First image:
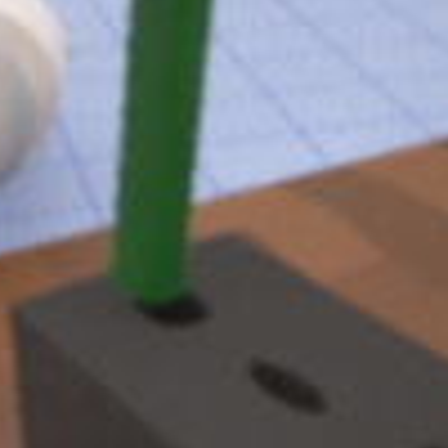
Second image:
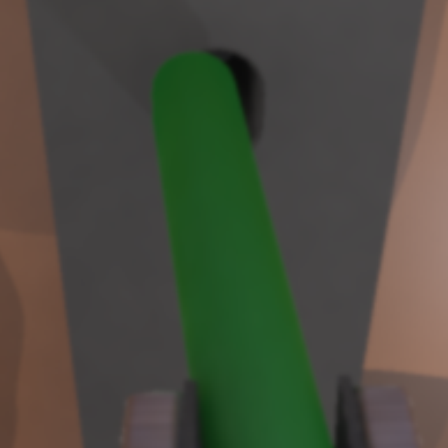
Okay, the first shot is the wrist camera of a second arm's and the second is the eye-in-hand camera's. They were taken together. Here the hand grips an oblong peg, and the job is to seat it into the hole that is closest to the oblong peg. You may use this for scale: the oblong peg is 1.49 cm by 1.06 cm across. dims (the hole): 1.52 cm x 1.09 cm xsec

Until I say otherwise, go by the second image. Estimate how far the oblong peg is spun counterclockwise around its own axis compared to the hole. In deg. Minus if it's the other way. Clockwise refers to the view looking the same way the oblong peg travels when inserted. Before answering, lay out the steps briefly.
Across its leading end, its midline runs from (152, 109) to (234, 107)
Matched to the hole, that would run from (152, 108) to (234, 107)
So it's rolled about 1° counterclockwise
=> 1

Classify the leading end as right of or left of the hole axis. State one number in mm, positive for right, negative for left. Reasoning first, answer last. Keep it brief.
Leading end at (193, 108), hole at (219, 109)
Gap along the axis ≈ 5.1 mm
Pushed straight in, it lands at (192, 91)
Its miss has a component of 25.3 px left
Scale that way ≈ 7.46 px/mm
Offset = 25.3 / 7.46 = 3.4 mm
=> -3.4

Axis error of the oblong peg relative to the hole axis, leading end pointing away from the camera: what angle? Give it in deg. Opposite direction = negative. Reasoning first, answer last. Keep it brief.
If it were straight, the oblong peg would be seen about 24° from end-on
It's seen about 29° from end-on
Its tail end leans 29 - 24 = 5° away from the camera, so its leading end points towards the camera
=> -5

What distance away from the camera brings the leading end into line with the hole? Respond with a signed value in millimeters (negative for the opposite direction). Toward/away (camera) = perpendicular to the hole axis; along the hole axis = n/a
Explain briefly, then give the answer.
The second image: leading end at (193, 108), hole at (219, 109)
The first image: leading end at (146, 281), hole at (171, 305)
Let g be the gap along the axis, d the offset away from the second image's camera, and s the offset to the right in the second image
s ≈ -3.4 mm
In the second image it looks -0.4 mm out along the axis: 0.41 g + 0.91 d + 0.03 s = -0.4
In the first image it looks 4.4 mm out along the axis: 0.87 g - 0.38 d + 0.31 s = 4.4
Solving: g = 5.1 mm, d = -2.6 mm
=> 2.6

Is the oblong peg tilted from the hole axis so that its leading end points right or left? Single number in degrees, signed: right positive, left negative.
-4
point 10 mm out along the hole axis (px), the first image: (169, 255)
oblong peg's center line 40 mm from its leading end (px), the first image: (165, 66)
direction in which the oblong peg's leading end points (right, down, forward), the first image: [0.00, 0.84, 0.54]
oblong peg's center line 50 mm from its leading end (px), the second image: (249, 383)
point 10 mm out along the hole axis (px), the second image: (223, 143)
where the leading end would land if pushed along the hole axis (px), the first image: (147, 306)

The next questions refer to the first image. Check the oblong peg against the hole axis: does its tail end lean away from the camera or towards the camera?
towards

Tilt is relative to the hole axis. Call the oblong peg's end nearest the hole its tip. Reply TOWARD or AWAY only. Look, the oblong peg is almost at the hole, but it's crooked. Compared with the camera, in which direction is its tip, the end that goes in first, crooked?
AWAY
